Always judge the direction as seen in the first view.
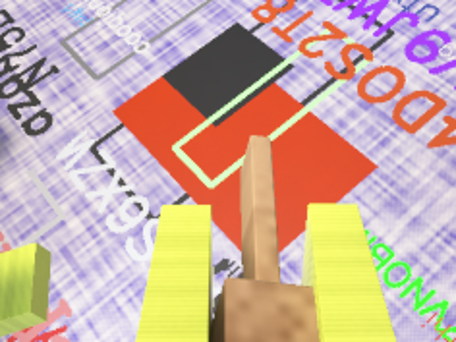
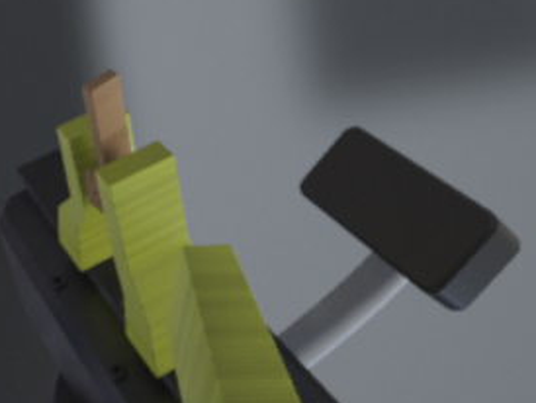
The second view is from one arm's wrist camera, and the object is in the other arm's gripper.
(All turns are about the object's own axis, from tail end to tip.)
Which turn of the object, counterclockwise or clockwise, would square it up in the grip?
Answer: counterclockwise
